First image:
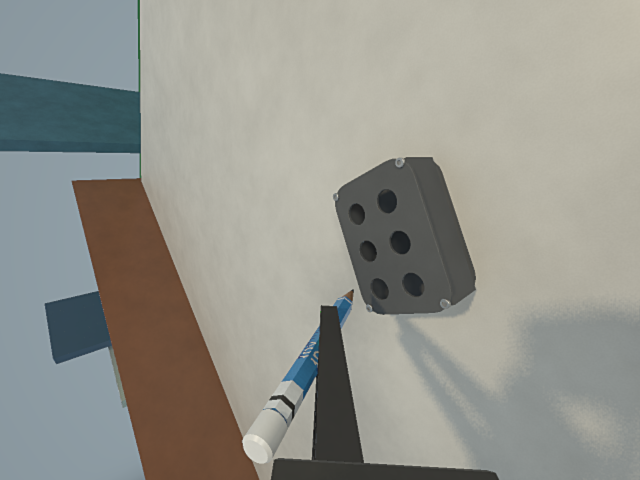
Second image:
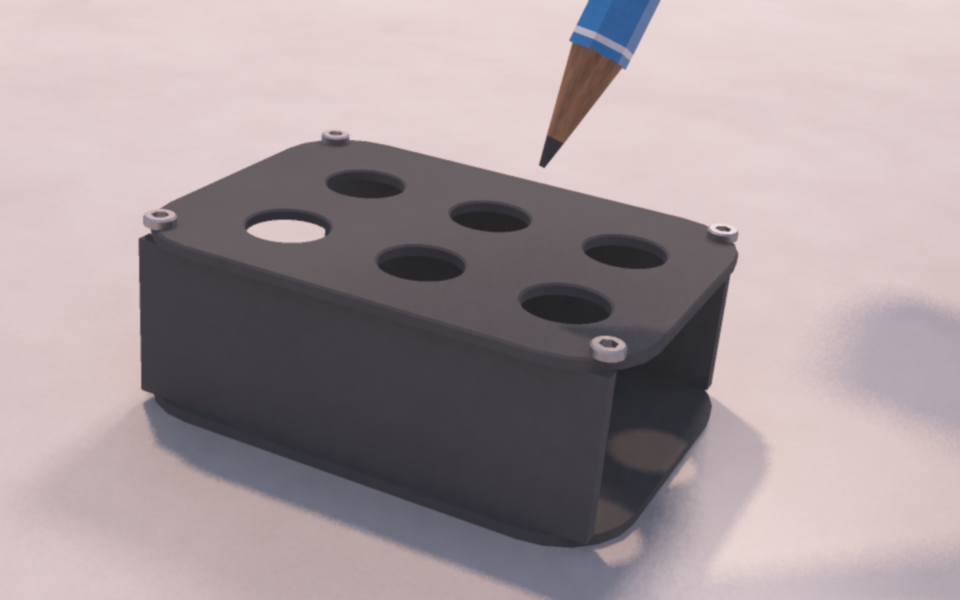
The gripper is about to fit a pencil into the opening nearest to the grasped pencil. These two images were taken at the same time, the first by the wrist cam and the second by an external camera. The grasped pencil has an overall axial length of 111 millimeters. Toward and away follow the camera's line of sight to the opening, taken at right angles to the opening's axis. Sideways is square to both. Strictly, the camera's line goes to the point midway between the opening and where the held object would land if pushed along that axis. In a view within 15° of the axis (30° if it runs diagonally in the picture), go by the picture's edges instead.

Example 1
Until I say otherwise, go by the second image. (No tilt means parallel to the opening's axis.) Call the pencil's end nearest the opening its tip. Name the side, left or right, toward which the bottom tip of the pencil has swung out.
left
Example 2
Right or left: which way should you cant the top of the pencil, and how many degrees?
Left, 20 degrees
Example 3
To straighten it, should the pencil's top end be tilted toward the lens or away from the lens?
Toward the lens, 19 degrees.
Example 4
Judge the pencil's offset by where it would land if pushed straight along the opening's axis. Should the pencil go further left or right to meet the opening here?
right
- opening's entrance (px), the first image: (379, 289)
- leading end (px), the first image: (353, 289)
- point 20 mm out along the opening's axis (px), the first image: (359, 298)
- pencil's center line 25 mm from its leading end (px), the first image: (341, 308)
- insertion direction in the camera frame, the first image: [0.75, -0.18, 0.64]
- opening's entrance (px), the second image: (566, 302)
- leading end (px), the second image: (541, 167)
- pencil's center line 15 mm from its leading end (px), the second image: (584, 80)
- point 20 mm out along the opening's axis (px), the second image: (580, 187)
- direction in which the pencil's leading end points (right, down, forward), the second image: [-0.44, 0.89, 0.11]
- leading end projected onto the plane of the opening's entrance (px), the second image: (527, 295)
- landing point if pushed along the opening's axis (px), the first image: (375, 280)
